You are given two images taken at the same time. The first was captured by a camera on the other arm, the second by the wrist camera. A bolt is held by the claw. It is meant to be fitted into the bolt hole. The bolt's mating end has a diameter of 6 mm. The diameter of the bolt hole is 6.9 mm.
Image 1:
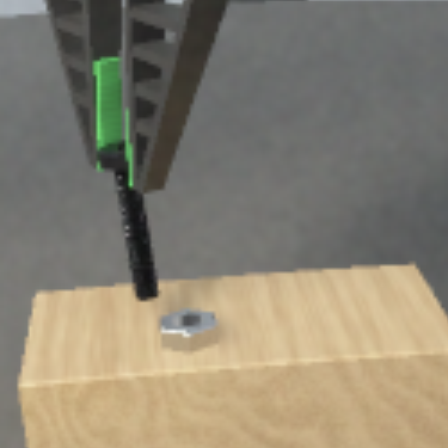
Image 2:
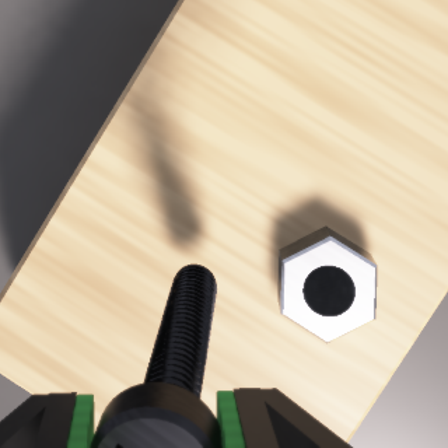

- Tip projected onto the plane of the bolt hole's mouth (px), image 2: [195, 283]
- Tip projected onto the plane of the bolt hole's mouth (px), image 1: [147, 297]
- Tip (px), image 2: [195, 284]
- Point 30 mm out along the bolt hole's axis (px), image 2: [377, 422]
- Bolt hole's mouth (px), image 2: [329, 291]
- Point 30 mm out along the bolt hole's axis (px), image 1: [178, 191]
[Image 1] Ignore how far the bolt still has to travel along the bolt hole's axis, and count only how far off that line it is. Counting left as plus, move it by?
-8.7 mm
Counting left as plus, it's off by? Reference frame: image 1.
8.7 mm
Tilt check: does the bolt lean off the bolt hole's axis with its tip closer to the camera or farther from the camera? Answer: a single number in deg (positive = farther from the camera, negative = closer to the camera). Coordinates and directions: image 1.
-1
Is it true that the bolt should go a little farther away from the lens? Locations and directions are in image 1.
No
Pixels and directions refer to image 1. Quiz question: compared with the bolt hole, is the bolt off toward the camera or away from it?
Away from it
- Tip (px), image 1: [147, 296]
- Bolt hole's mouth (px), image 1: [187, 320]
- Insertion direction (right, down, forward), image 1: [0.04, 0.84, 0.54]
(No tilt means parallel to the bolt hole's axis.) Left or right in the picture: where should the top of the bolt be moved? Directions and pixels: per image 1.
Right
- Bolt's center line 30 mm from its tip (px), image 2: [163, 426]
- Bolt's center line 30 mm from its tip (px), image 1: [127, 173]
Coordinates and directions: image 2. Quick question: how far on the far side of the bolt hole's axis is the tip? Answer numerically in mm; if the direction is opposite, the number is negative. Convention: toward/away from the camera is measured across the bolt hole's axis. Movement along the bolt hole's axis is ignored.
-2.7
